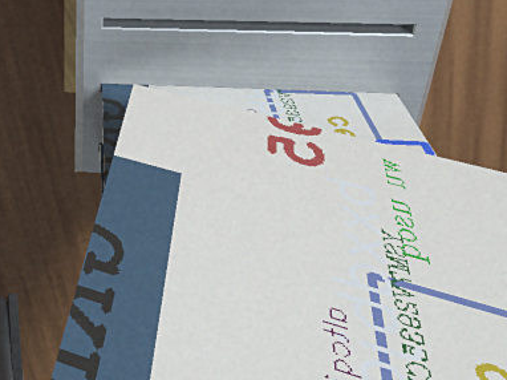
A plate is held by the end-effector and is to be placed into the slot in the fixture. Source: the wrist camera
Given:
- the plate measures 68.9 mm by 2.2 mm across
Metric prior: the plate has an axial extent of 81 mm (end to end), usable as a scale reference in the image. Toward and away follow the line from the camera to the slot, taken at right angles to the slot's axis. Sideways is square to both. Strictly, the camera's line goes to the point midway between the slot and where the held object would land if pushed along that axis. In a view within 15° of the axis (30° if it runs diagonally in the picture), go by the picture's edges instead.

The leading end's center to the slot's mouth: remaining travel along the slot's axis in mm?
38.9 mm

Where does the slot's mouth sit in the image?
[253, 26]

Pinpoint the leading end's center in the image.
[319, 132]

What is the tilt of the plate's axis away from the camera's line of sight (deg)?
37

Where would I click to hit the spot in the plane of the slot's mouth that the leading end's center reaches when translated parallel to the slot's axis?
[272, 27]

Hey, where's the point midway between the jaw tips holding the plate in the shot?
[310, 354]

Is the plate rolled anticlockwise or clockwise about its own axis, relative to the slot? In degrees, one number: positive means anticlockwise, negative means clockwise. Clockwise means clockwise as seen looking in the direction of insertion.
-6

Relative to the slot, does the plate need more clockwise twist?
No.

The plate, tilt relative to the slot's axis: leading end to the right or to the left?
Right

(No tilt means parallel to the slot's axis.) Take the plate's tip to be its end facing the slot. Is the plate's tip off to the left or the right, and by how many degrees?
The right, 11°

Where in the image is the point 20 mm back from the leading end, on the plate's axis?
[327, 209]
